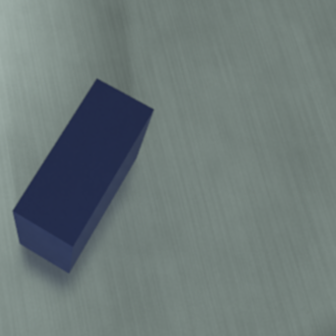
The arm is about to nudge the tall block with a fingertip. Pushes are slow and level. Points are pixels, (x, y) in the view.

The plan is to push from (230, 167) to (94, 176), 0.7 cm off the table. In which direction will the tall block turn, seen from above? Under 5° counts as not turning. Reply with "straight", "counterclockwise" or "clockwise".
counterclockwise

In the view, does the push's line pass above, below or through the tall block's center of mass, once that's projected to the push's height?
Above it

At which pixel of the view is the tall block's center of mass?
(82, 181)

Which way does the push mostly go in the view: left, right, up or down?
left
